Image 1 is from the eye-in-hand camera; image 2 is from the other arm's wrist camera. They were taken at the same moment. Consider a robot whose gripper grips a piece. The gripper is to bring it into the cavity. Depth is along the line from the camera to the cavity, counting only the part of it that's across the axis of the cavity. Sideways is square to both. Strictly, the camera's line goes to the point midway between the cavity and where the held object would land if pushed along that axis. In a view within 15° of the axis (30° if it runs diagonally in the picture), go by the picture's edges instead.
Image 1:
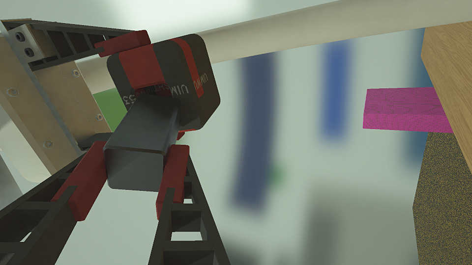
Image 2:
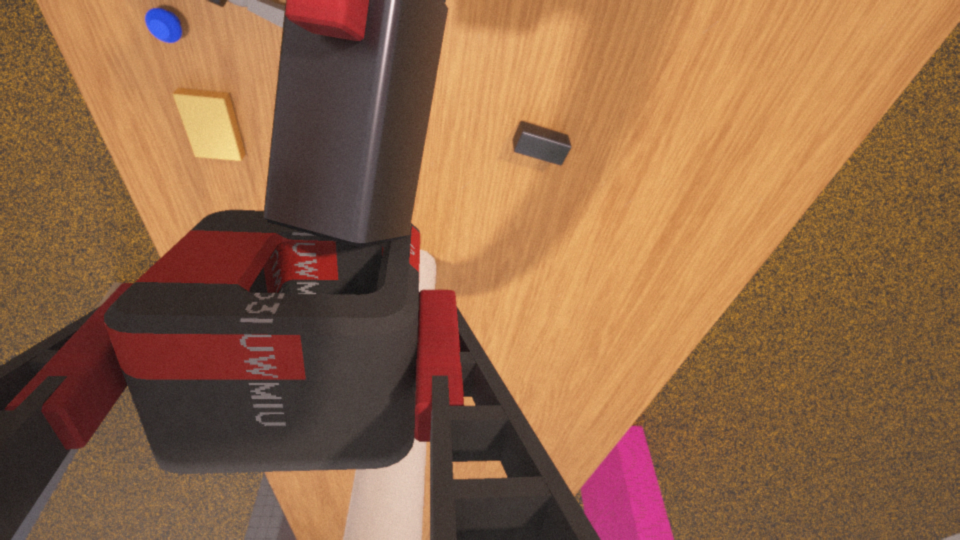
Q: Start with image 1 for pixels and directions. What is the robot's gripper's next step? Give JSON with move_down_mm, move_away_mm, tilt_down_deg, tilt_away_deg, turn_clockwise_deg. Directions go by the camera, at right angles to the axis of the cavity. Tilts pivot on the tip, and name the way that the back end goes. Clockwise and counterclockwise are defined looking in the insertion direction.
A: {"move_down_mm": -4.0, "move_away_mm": 2.2, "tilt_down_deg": -14, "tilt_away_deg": 11, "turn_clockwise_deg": -25}

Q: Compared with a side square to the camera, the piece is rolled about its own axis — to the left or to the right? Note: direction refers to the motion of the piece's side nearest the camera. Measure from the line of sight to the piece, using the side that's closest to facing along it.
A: left

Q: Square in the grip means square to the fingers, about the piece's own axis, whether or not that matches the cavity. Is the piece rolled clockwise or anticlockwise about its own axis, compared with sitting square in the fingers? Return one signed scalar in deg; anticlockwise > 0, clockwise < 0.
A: -4.4
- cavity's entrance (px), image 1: (155, 105)
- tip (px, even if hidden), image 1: (159, 113)
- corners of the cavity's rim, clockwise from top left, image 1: (131, 90), (165, 83), (179, 121), (147, 125)
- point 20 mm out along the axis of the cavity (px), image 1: (131, 122)
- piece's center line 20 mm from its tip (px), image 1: (150, 136)
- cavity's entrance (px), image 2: (322, 259)
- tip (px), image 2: (340, 230)
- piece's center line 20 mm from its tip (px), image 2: (356, 115)
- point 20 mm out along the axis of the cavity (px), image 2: (312, 146)
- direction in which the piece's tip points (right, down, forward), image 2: [-0.20, 0.96, 0.21]
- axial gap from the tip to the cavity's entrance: 0.0042 m
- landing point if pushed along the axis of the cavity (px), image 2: (342, 250)
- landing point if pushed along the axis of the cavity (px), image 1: (164, 110)
